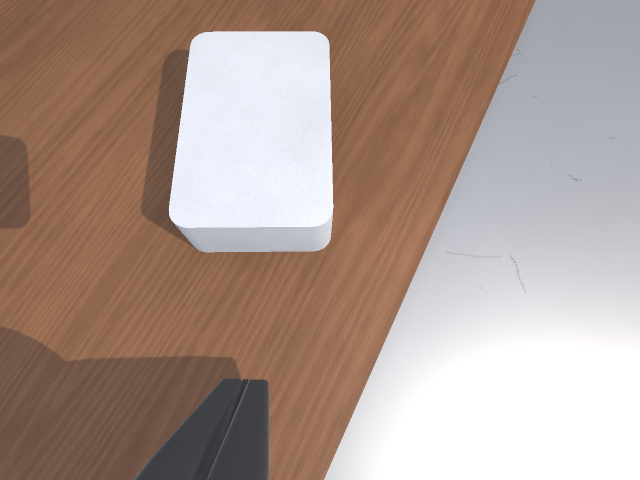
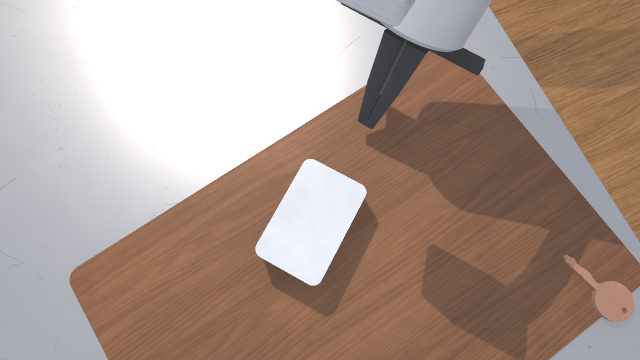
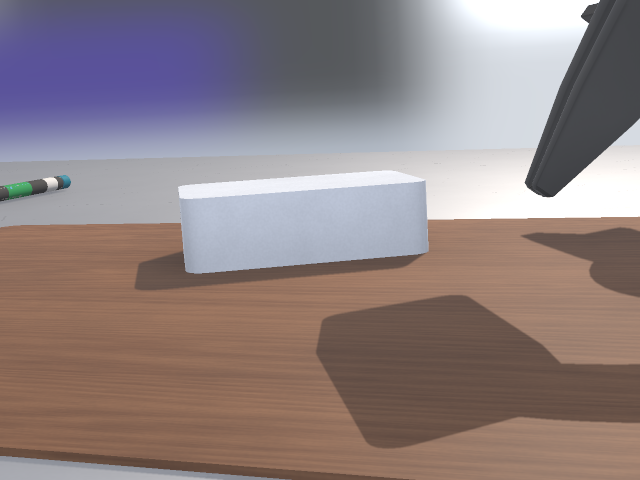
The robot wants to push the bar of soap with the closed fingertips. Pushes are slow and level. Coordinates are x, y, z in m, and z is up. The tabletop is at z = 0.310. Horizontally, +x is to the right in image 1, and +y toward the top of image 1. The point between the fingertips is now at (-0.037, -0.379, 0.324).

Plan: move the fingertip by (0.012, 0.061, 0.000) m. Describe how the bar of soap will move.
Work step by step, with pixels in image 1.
The push goes from (246, 388) to (292, 193).
In image 1, it goes mostly up.
The center of mass is at (260, 139). Projected to the push's height, it's at (259, 135).
The push's line passes right of the center of mass.
Pushing up, right of the center of mass, turns it counterclockwise.
Answer: It slides, and turns counterclockwise by about 5° (seen from above).
